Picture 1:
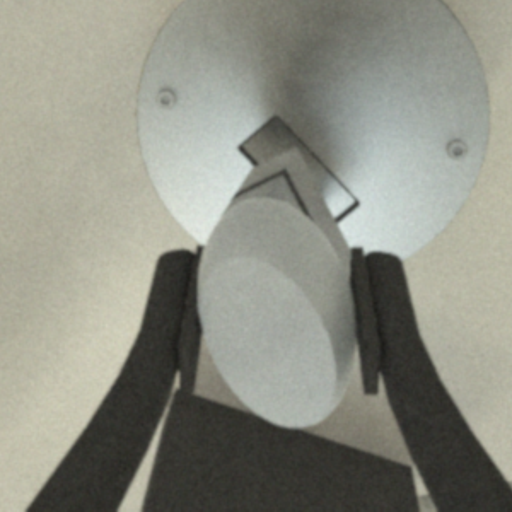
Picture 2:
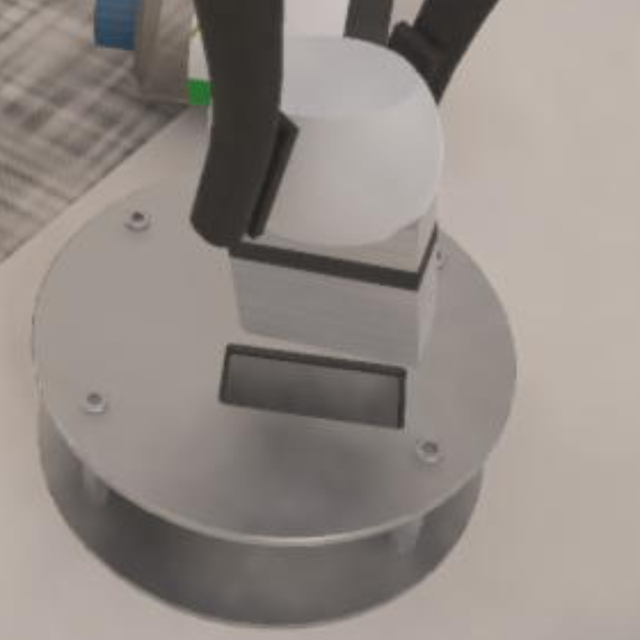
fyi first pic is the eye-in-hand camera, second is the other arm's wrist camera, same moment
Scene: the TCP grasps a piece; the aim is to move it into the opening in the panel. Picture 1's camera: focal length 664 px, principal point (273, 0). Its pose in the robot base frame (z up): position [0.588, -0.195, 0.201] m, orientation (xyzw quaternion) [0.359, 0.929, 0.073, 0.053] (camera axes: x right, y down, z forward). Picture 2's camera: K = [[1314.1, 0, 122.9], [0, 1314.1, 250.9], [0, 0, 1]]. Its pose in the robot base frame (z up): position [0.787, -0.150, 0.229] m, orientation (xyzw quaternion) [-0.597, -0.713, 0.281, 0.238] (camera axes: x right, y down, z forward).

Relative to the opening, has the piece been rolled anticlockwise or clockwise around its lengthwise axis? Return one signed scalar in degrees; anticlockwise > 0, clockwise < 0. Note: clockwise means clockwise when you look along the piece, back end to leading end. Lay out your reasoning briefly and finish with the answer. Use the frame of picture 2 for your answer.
Across its leading end, its midline runs from (256, 308) to (422, 342)
Matched to the opening, that would run from (252, 323) to (425, 327)
So it's rolled about 13° clockwise
=> -13
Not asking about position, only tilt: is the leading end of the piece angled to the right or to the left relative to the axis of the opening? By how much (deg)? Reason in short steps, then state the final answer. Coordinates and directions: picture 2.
Leading end at (337, 325)
50 mm back along its center line: (320, 95)
If it were straight, that would be at (380, 99)
The difference has a component of 60.6 px to the left
At about 7.05 px/mm, that's 60.6 / 7.05 = 8.6 mm
Its back end leans asin(8.6 / 50) = 10° that way, so its leading end points to the right
=> 10° right
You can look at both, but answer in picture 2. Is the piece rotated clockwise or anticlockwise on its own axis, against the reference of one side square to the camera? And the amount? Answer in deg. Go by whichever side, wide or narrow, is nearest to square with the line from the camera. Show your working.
Across its leading end, its midline runs from (256, 308) to (422, 342)
Square to the camera, that would run from (251, 330) to (425, 319)
So it's rolled about 20° clockwise
=> 20° clockwise
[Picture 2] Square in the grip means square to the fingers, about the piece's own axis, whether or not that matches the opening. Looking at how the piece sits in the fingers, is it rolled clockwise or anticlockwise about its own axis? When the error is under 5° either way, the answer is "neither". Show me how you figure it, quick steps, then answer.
Across its leading end, its midline runs from (256, 308) to (422, 342)
Square in the fingers, that would run from (279, 282) to (401, 371)
So it's rolled about 29° anticlockwise
=> Anticlockwise
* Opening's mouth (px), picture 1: (299, 176)
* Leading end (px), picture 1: (305, 214)
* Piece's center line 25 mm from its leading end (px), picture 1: (291, 261)
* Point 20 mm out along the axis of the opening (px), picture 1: (298, 214)
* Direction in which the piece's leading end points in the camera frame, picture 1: [0.16, -0.04, 0.99]
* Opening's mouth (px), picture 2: (313, 385)
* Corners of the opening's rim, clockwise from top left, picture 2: (231, 347), (400, 370), (398, 424), (223, 399)
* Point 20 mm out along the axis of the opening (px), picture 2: (326, 312)
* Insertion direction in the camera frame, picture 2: [0.00, 0.68, 0.73]
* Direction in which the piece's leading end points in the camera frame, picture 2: [0.16, 0.70, 0.70]
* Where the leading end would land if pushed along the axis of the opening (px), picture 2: (325, 386)
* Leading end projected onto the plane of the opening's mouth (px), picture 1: (305, 182)
